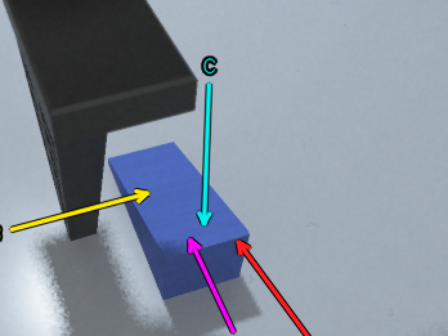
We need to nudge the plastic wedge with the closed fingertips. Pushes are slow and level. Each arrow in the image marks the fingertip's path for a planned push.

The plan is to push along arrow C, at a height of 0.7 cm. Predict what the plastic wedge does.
It slides along with almost no turn.
